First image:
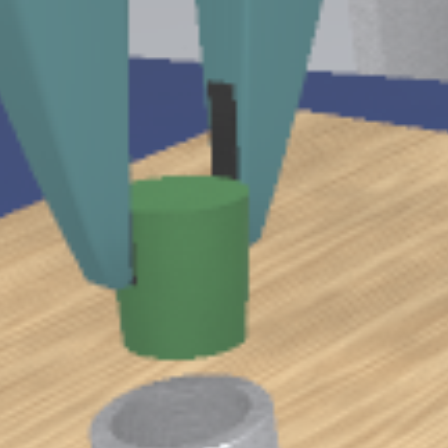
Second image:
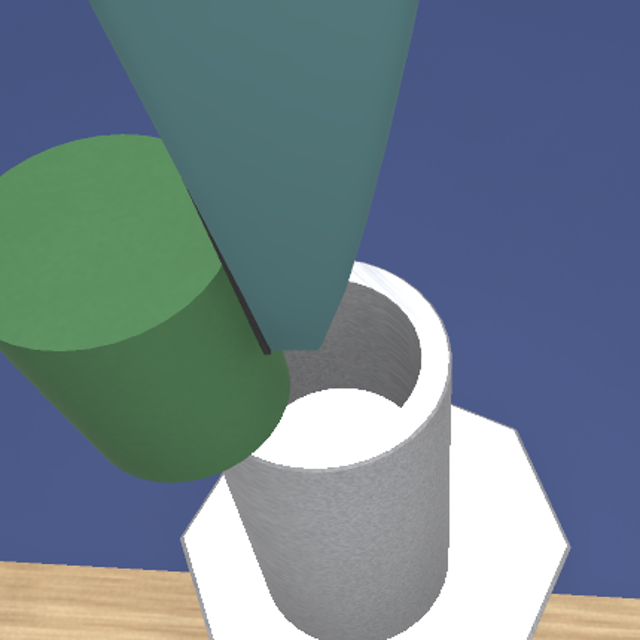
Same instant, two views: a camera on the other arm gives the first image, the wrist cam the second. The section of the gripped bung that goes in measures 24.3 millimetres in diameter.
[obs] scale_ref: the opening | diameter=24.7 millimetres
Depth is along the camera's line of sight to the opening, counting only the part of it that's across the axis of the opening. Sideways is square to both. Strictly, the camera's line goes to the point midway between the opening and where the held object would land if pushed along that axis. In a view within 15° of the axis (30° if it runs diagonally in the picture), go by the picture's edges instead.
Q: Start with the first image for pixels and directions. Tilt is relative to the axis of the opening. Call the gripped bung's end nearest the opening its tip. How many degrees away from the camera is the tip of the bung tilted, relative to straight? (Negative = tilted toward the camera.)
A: -3.9°
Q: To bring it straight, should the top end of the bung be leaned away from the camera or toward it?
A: Lean it 3.9 degrees toward the camera.
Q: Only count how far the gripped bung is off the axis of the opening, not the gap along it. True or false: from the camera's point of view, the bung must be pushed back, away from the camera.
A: False
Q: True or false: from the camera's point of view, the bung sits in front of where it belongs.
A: False
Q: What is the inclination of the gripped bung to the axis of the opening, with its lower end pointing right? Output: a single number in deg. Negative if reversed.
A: -5.7
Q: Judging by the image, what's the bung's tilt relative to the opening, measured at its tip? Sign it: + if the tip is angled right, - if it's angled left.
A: -5.7°
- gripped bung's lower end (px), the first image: (185, 338)
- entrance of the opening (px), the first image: (180, 414)
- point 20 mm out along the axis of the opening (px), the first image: (163, 309)
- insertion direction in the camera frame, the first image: [0.10, 0.93, 0.35]
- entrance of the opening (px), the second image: (322, 357)
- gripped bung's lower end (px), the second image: (190, 395)
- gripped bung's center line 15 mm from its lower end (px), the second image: (142, 315)
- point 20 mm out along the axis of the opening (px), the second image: (304, 256)
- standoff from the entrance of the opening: 7 mm
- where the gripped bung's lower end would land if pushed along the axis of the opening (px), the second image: (202, 425)
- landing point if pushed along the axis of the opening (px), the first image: (190, 372)
